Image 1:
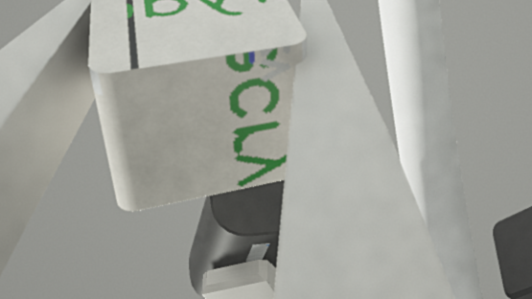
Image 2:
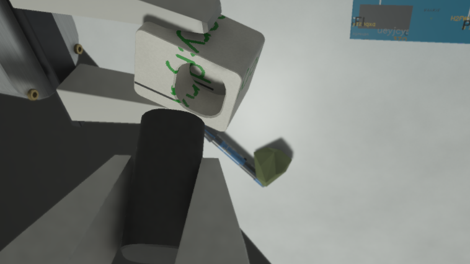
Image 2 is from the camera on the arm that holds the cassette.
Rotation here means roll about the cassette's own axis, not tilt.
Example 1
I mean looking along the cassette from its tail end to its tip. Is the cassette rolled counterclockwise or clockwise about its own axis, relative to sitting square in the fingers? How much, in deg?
10 deg clockwise
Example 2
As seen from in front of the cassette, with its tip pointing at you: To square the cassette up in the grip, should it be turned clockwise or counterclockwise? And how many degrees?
10 deg clockwise
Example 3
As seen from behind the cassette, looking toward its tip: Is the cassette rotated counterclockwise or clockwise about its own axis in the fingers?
clockwise
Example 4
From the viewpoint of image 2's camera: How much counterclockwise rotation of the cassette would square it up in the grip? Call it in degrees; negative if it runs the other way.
10
